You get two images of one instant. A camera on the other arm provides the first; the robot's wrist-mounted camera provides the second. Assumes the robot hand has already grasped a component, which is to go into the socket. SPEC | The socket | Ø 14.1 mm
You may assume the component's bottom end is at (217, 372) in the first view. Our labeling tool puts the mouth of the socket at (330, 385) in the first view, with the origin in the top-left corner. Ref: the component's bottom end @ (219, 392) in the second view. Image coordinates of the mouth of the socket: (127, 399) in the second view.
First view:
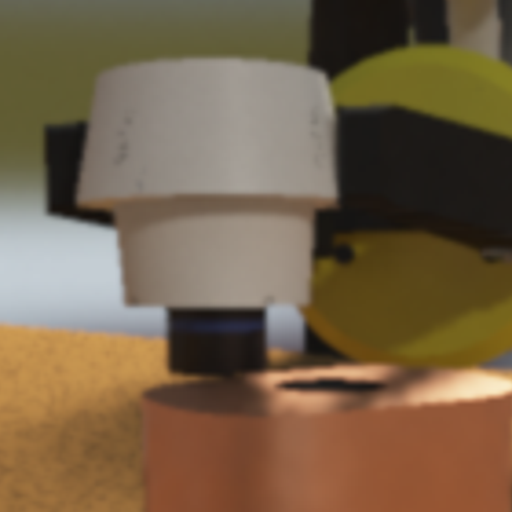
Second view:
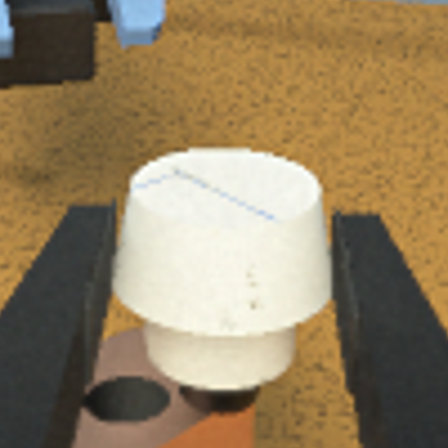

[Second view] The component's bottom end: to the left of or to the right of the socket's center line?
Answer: right

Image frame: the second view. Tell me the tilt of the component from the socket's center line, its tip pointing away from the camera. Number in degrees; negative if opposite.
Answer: 3

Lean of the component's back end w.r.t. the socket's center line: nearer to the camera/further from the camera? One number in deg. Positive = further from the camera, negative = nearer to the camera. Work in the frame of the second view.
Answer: -3
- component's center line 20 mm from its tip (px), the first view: (214, 215)
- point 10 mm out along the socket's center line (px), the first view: (330, 305)
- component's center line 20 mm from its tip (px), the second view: (222, 283)
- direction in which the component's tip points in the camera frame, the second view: [-0.03, 0.94, 0.33]
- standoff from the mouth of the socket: 1 mm
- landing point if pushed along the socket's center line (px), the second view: (219, 398)
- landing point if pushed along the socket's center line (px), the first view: (217, 380)

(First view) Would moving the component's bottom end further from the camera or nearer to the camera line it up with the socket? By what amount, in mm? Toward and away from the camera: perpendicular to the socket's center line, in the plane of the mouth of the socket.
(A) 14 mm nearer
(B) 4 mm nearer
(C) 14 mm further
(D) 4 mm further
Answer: B

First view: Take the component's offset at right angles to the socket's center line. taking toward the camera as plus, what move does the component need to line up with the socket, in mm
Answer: +4 mm

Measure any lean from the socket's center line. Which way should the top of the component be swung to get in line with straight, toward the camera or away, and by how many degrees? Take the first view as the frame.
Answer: Toward the camera, 3°

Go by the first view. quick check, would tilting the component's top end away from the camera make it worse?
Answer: yes
